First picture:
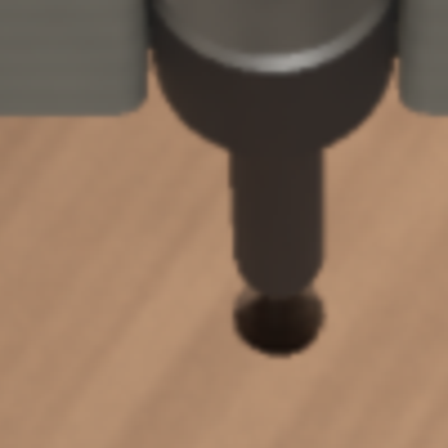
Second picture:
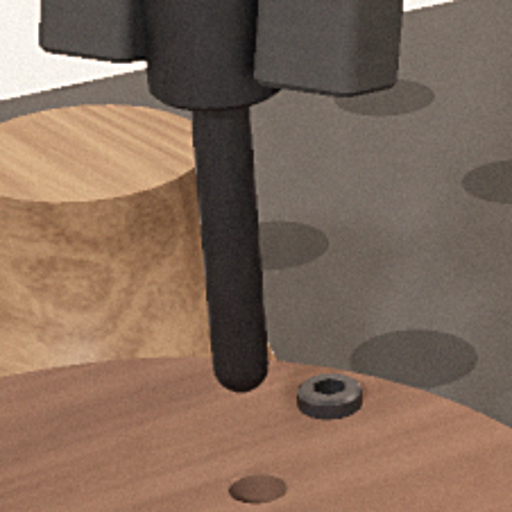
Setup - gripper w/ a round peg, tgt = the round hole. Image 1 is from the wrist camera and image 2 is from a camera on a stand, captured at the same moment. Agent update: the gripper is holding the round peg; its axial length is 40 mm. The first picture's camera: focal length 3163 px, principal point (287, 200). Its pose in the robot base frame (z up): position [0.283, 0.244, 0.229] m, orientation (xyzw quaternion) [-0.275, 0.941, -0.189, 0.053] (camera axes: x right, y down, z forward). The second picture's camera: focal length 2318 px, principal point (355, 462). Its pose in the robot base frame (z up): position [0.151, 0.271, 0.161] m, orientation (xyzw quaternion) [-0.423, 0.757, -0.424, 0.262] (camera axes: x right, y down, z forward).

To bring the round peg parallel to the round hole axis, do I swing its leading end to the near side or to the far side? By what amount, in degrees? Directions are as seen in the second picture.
0°
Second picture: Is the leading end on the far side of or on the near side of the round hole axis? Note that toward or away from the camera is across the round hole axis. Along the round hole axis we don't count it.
near side
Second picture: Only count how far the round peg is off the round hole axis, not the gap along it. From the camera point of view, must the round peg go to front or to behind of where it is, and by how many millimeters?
To behind, 1 mm
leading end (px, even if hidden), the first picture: (279, 269)
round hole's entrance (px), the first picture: (278, 313)
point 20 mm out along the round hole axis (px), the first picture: (279, 185)
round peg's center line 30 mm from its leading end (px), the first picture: (273, 43)
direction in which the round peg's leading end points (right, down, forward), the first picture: [0.01, 0.38, 0.92]
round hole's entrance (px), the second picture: (258, 487)
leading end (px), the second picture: (242, 389)
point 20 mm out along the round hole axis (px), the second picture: (244, 296)
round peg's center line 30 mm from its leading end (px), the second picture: (217, 77)
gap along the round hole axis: 1.1 cm
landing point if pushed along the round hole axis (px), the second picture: (250, 495)
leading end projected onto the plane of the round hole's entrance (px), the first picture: (279, 337)
